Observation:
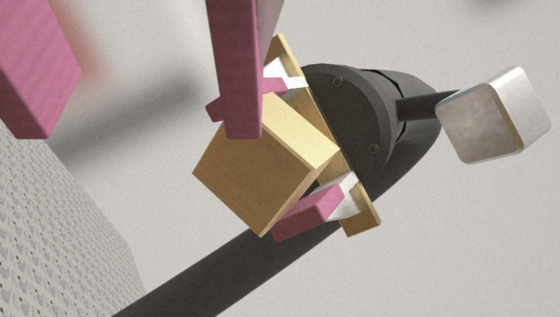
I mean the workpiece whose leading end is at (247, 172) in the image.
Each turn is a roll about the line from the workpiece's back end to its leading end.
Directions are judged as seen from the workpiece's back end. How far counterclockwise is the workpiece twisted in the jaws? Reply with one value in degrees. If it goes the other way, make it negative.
-22.7
